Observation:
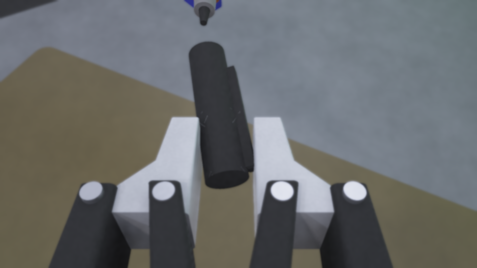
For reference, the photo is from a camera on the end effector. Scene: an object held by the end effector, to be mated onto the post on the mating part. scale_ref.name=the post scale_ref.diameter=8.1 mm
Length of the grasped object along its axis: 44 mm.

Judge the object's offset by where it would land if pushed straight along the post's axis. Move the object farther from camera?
No

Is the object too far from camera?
Yes

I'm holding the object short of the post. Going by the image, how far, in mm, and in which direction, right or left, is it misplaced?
1.7 mm, right

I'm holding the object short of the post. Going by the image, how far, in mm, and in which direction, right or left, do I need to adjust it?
1.7 mm, left

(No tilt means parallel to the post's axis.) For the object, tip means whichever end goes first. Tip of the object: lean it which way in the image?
Right

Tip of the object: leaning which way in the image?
Left

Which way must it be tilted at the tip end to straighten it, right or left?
right
